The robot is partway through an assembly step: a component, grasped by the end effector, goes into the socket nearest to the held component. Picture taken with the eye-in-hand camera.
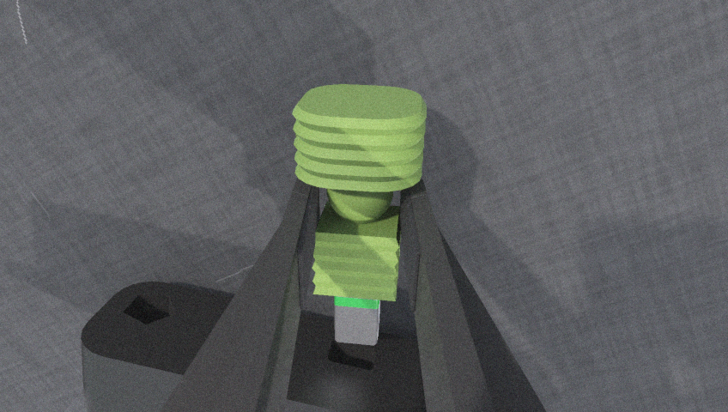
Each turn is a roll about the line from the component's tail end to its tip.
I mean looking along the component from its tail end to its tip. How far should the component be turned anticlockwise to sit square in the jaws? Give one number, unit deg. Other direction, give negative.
6.3
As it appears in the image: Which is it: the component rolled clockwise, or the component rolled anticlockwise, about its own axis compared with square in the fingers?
clockwise
